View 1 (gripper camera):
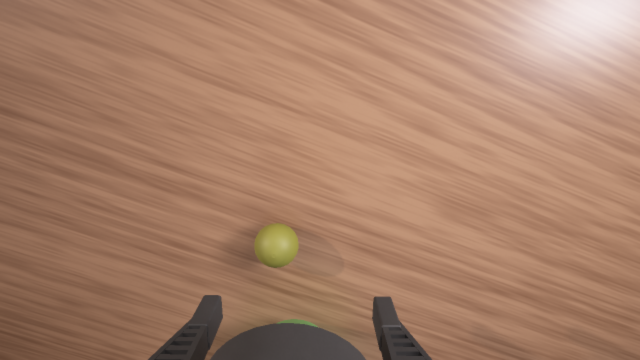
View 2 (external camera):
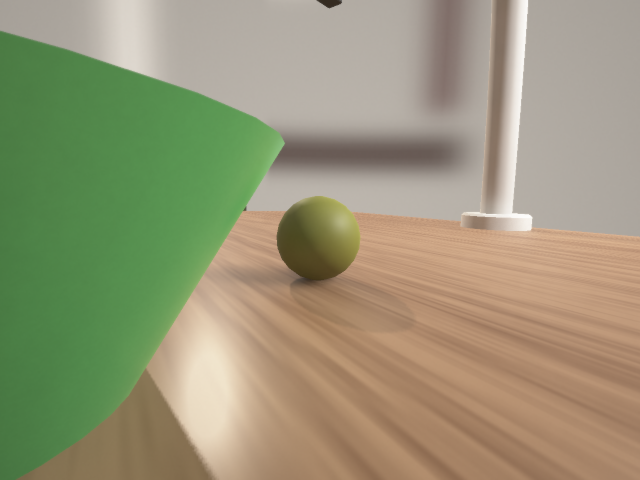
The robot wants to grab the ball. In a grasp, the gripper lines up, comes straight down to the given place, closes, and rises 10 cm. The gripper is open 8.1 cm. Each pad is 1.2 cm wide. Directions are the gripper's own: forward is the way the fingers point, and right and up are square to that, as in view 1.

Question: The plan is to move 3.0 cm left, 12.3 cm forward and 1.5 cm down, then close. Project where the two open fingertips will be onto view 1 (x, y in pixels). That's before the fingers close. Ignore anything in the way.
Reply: [228, 234] and [317, 235]

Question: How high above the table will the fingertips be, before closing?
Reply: 1.9 cm

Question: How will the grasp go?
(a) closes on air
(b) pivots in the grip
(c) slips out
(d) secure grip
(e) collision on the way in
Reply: d
